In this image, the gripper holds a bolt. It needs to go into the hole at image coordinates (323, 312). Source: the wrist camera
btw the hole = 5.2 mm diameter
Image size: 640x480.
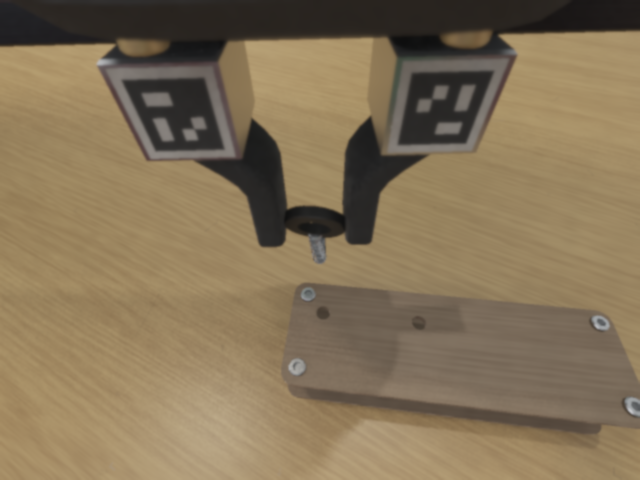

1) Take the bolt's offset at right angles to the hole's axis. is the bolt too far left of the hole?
yes

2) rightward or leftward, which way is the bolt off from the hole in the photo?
leftward

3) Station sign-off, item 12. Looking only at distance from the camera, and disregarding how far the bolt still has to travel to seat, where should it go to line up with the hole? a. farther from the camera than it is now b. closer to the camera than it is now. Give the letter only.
b

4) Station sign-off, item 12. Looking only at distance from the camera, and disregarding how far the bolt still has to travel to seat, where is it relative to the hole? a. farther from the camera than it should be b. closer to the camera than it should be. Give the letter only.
a

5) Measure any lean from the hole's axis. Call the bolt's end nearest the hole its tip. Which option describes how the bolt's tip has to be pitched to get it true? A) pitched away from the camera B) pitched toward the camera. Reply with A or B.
B

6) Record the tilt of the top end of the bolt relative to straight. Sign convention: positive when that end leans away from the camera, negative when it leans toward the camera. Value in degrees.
-19°
